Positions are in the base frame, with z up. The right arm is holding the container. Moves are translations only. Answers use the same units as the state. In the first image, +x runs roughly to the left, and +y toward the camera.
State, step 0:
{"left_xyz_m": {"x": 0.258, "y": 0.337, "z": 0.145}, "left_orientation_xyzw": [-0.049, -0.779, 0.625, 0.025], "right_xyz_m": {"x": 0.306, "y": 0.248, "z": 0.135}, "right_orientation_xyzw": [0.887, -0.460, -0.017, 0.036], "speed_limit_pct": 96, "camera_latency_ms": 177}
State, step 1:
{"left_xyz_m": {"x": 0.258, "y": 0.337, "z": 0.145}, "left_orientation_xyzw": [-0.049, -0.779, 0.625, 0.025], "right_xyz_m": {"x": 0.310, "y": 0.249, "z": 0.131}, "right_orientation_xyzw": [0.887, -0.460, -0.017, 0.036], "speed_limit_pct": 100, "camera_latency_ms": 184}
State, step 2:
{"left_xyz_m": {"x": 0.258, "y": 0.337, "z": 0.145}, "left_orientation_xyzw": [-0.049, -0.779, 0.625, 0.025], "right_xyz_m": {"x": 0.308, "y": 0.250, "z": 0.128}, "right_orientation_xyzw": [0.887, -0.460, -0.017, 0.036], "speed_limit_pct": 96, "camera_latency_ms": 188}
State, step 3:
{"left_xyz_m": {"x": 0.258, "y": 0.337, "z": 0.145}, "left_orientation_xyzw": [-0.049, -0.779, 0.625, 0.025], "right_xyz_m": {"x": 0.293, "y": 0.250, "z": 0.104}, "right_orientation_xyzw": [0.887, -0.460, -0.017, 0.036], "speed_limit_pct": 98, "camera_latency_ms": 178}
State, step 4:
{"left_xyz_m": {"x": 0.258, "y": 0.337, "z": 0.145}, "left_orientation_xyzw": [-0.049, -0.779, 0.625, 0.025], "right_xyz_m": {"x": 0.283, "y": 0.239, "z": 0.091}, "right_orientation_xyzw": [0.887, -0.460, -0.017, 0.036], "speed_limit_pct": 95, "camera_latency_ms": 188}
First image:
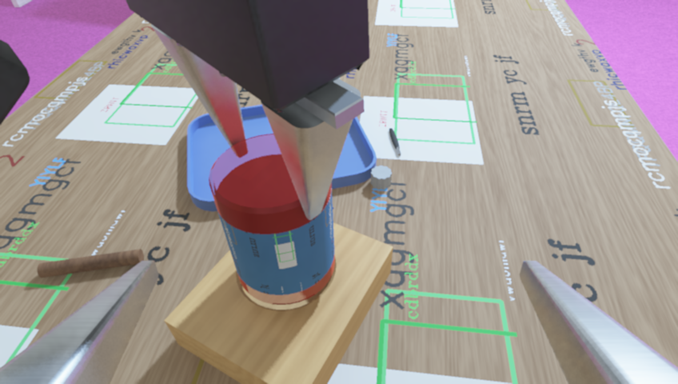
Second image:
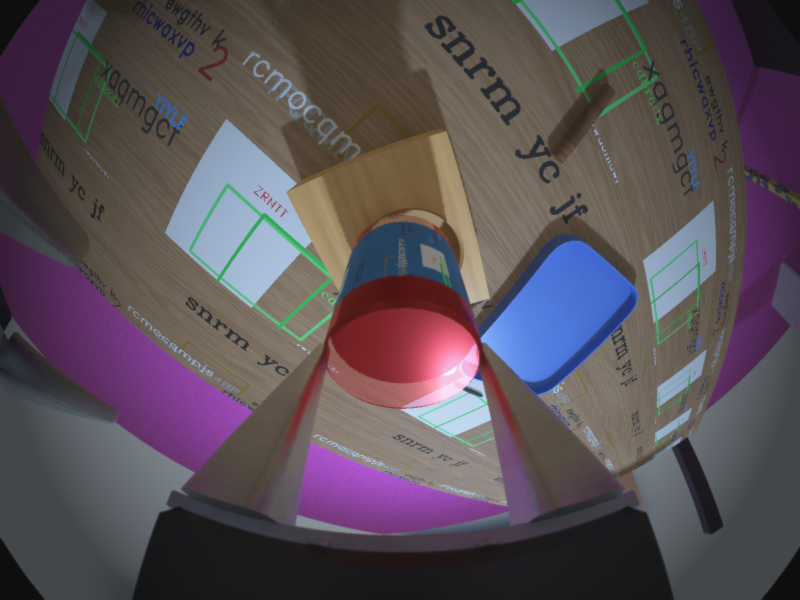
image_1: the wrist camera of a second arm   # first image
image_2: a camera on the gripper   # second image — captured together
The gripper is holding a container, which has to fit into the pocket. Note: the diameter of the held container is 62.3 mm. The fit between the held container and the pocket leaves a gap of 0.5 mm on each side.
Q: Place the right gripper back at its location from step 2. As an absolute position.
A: {"x": 0.308, "y": 0.250, "z": 0.128}
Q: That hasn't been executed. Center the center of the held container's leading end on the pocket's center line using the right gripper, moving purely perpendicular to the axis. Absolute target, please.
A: {"x": 0.284, "y": 0.233, "z": 0.091}
